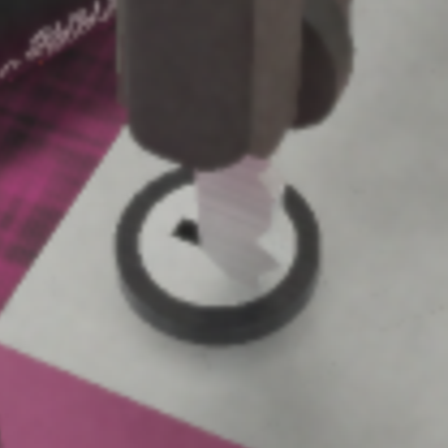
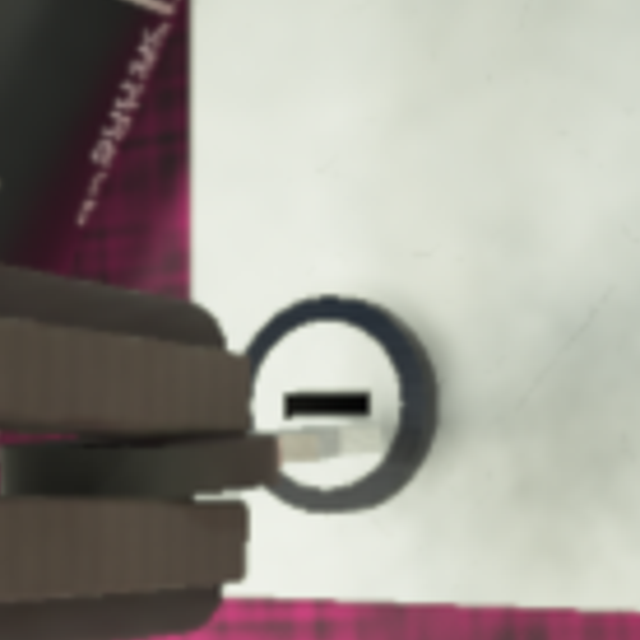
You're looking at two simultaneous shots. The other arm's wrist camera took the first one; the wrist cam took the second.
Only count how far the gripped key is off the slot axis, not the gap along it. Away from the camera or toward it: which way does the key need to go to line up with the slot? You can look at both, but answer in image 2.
away
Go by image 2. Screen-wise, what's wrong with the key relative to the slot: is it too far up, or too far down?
It's too far down on the screen.
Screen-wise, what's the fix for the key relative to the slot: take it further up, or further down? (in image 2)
Take it further up on the screen.
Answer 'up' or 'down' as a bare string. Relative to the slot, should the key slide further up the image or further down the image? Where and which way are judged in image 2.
up
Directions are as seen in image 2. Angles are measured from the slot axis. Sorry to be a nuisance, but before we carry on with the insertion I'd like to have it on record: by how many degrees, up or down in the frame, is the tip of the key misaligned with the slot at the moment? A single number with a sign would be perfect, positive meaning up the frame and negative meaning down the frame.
+4°
